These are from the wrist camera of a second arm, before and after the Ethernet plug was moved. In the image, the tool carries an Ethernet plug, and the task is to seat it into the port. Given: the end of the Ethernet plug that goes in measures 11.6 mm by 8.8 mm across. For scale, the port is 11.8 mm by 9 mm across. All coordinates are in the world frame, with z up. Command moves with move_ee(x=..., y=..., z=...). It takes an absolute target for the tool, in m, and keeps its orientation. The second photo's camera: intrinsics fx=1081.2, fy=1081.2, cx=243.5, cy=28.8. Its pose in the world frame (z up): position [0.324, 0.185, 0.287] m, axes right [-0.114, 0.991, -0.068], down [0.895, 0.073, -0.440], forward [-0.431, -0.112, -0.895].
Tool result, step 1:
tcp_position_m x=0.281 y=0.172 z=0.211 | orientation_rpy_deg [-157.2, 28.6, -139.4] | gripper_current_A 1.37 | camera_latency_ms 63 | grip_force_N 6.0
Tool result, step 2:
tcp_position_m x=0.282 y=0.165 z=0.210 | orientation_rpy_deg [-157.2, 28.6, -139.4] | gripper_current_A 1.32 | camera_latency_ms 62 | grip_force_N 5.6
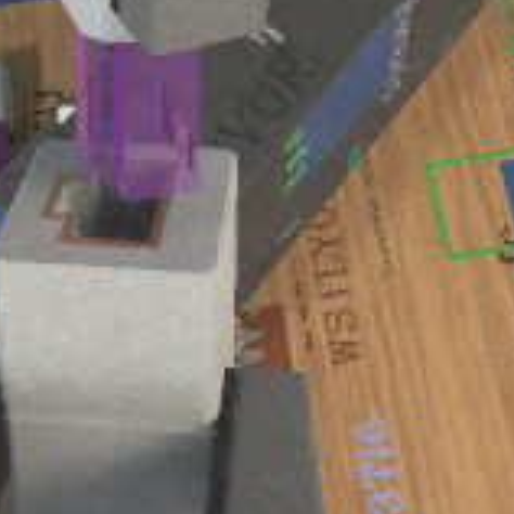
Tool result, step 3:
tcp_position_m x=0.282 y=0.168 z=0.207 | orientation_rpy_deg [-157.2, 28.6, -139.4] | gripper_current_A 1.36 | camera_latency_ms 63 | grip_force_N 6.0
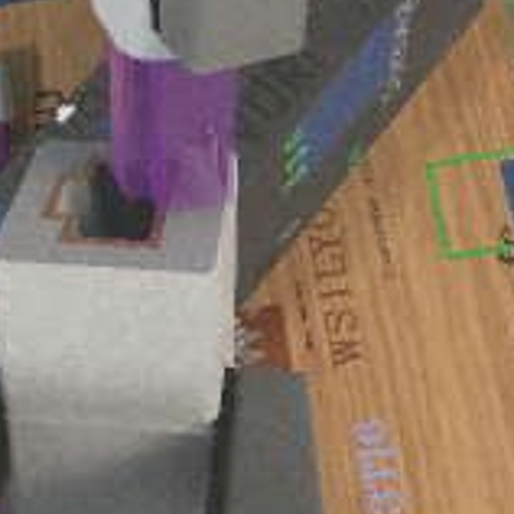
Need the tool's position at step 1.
x=0.281 y=0.172 z=0.211

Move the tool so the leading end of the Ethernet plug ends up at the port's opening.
move_ee(x=0.285, y=0.163, z=0.208)
